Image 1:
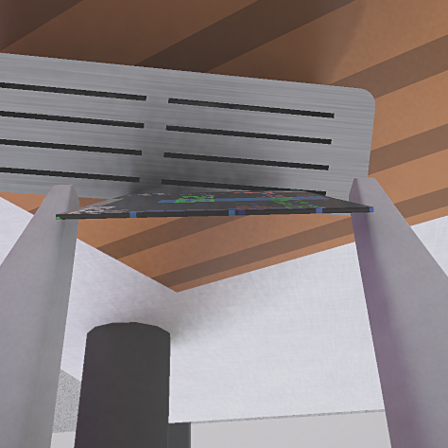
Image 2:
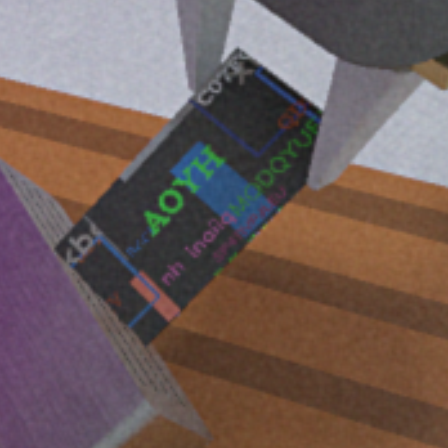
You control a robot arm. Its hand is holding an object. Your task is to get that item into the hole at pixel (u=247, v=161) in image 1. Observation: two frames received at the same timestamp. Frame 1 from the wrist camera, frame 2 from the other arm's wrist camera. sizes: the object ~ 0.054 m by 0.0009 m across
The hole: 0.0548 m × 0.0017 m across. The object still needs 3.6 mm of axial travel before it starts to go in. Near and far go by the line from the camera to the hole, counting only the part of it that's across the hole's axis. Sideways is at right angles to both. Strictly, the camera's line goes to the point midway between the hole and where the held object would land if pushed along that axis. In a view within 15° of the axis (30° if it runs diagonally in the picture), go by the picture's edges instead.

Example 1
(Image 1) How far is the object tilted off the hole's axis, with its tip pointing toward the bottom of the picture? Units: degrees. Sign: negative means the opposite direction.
7
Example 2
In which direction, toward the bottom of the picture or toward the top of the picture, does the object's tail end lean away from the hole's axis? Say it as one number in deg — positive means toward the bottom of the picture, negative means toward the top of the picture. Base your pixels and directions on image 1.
-7
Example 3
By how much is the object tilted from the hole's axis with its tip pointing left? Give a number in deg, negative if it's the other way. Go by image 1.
-8
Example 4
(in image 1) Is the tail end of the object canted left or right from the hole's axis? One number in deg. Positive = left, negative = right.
8
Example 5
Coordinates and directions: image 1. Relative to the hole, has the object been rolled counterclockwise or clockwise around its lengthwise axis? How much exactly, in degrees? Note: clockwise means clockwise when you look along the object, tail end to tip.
counterclockwise, 6 degrees
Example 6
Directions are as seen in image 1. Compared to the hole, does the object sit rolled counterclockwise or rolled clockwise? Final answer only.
counterclockwise
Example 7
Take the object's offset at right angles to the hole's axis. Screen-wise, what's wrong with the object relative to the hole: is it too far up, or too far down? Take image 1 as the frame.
It's too far down on the screen.
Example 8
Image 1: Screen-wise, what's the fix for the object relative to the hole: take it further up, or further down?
Take it further up on the screen.
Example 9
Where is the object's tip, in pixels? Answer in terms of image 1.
(213, 193)
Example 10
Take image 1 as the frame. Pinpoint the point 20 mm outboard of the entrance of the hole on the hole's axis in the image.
(260, 168)
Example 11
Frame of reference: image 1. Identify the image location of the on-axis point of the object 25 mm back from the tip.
(213, 196)
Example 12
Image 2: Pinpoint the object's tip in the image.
(98, 295)
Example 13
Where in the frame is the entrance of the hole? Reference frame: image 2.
(121, 335)
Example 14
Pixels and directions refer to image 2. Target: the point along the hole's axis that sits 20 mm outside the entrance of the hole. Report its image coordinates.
(165, 294)
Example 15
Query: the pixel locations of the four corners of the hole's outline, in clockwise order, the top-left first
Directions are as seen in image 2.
(87, 283), (89, 284), (158, 392), (156, 390)
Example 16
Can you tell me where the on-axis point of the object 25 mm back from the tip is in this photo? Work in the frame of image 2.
(152, 238)
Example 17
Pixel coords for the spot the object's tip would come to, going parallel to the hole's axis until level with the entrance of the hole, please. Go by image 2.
(90, 303)
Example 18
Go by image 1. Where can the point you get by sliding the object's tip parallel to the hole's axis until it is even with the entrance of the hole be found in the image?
(212, 191)
